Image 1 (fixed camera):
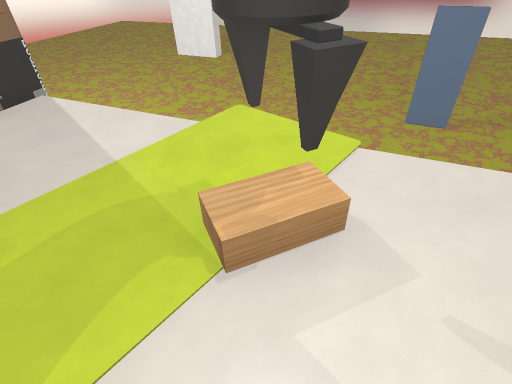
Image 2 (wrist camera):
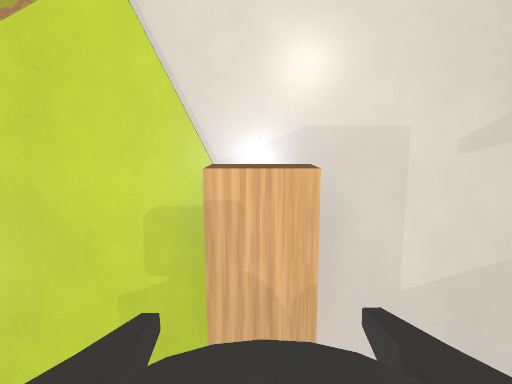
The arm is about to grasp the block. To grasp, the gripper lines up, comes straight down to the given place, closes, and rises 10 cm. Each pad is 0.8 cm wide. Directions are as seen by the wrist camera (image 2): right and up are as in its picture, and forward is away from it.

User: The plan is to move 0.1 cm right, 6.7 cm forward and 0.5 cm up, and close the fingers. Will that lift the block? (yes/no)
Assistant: yes
